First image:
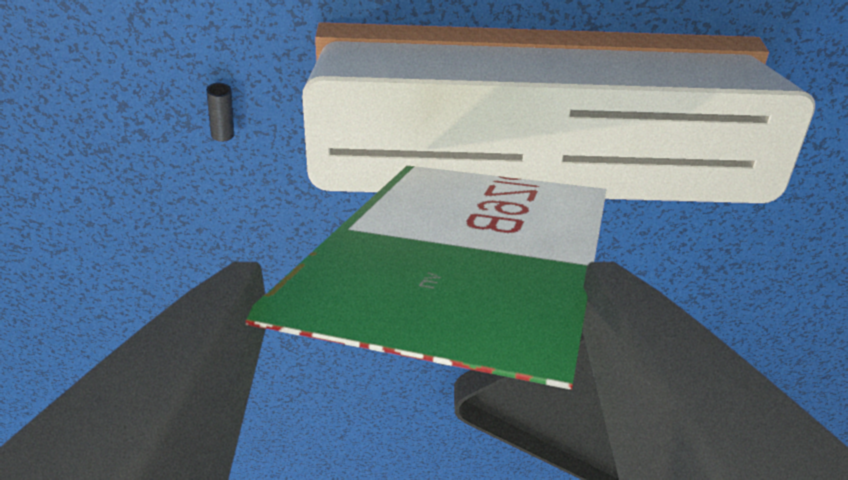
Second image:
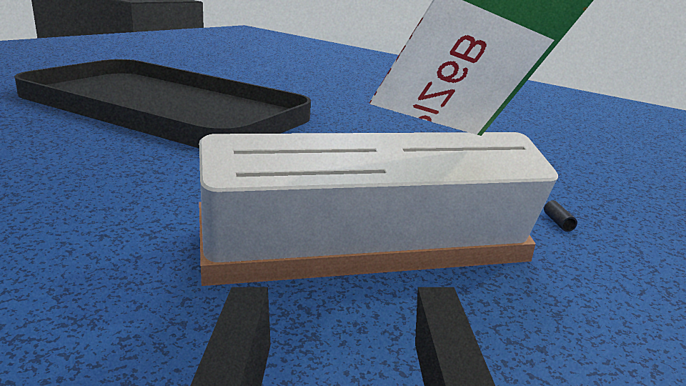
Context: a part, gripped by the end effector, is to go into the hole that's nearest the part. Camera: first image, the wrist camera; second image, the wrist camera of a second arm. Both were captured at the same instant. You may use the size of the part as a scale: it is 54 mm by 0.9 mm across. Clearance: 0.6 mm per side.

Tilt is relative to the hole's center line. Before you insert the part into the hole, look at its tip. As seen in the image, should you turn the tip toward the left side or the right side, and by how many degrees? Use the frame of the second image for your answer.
The right side, 18.6 degrees

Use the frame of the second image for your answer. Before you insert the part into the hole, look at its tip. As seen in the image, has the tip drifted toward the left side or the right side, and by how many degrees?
The left side, 18.6 degrees

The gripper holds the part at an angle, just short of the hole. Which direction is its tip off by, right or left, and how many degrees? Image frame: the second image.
Left, 18.6 degrees

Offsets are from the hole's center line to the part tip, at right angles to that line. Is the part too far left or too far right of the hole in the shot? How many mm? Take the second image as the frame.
Left, 17.5 mm

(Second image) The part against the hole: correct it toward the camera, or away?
away

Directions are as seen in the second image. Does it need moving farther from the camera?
Yes.

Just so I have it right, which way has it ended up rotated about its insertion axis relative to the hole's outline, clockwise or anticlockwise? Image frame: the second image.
Anticlockwise
